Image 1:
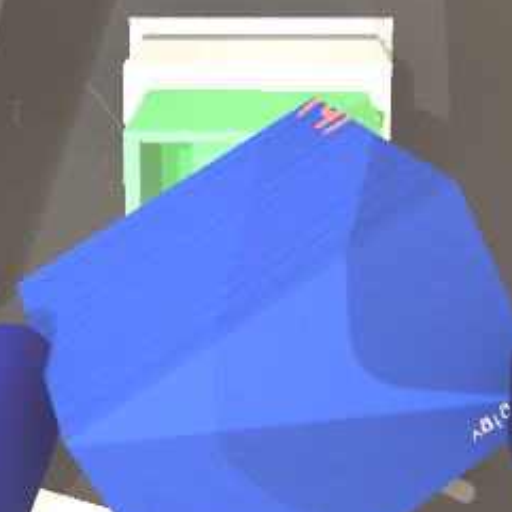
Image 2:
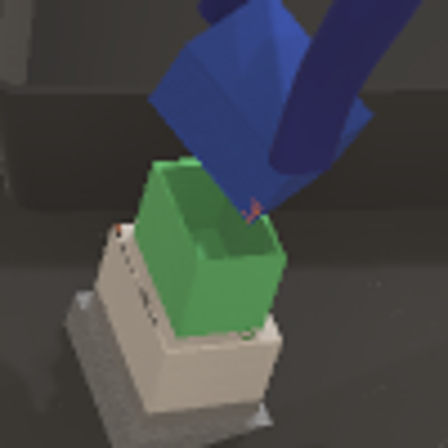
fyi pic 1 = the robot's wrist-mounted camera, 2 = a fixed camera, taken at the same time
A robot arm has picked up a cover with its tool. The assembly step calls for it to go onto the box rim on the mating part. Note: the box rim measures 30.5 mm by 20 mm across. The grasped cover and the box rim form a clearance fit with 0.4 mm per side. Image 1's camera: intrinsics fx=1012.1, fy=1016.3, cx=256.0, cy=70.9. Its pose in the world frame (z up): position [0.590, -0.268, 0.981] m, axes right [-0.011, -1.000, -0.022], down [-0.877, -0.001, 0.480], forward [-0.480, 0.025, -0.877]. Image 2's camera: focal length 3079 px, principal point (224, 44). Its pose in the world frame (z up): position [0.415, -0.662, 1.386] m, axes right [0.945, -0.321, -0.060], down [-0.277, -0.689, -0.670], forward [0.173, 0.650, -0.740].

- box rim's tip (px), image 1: (252, 212)
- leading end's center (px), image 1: (222, 277)
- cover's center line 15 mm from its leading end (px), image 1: (275, 346)
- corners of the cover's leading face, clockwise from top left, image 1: (16, 282), (313, 96), (401, 273), (133, 456)
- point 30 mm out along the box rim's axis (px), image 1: (243, 325)
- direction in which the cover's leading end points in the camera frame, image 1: [-0.34, -0.21, 0.92]
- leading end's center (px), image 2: (238, 134)
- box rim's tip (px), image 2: (219, 210)
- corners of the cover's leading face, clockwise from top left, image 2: (147, 99), (228, 46), (328, 169), (249, 225)
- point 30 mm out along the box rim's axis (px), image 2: (251, 109)
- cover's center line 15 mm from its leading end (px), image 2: (261, 105)
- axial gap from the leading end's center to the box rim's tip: 20.2 mm
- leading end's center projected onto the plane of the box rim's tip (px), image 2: (217, 201)
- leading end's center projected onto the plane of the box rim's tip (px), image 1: (232, 209)

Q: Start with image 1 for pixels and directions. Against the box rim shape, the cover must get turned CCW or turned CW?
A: CW

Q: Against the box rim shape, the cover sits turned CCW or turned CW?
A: CCW

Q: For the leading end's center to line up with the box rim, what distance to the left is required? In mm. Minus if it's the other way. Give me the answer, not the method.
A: -2.5

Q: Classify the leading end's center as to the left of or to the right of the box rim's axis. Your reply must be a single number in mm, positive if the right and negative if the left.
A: -2.5

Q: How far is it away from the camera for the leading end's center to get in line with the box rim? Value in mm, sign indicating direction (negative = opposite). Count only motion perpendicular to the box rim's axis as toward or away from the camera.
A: 0.1

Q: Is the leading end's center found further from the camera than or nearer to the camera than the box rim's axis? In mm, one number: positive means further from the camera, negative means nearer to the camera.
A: -0.1

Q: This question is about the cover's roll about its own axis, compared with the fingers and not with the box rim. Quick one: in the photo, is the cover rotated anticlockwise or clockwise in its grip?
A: It's rotated anticlockwise in its grip.

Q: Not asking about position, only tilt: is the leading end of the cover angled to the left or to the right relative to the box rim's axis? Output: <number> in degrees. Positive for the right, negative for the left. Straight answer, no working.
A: -21

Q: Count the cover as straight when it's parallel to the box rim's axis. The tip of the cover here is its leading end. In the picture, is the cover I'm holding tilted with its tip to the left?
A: Yes
